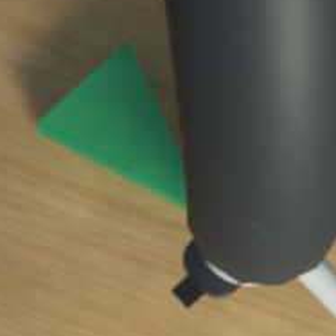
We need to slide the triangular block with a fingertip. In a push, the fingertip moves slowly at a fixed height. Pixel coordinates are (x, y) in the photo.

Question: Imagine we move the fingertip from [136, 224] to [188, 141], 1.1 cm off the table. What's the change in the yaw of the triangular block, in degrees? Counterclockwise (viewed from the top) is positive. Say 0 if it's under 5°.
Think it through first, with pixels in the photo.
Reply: In the photo, it goes mostly up.
The center of mass is at [124, 130].
The push's line passes right of the center of mass.
Pushing up, right of the center of mass, turns it counterclockwise.
Answer: 47
